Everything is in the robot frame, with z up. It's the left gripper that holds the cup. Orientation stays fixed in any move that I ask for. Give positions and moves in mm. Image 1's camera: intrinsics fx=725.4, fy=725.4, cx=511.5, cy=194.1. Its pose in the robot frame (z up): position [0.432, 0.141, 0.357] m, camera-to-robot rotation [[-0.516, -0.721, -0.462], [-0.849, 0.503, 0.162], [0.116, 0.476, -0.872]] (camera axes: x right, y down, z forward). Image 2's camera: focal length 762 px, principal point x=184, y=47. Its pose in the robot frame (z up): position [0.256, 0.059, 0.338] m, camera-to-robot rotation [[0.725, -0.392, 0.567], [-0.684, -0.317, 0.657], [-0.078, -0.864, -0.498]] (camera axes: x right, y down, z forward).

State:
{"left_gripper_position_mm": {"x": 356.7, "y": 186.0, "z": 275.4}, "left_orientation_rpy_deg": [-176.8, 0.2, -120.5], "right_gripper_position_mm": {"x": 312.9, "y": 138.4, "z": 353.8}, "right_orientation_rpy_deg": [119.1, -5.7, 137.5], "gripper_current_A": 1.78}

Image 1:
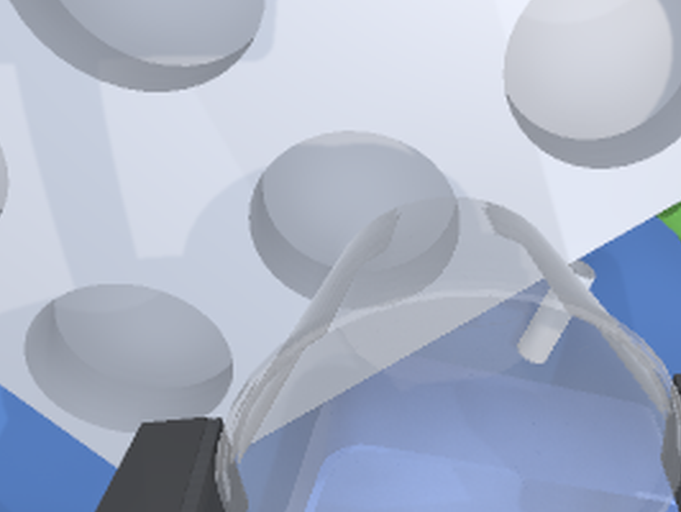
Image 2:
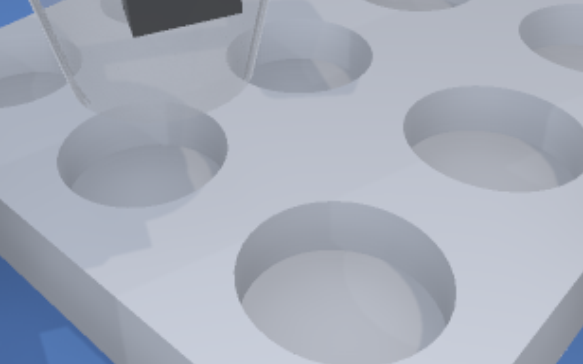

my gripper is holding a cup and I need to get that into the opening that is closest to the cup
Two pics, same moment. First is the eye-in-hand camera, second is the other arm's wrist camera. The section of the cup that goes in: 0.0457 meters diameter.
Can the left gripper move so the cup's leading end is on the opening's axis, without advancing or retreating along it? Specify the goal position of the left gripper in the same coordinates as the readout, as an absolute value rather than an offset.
{"x": 363.0, "y": 207.0, "z": 275.4}
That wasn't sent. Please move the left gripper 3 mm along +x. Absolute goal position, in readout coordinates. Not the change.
{"x": 359.7, "y": 186.0, "z": 275.4}
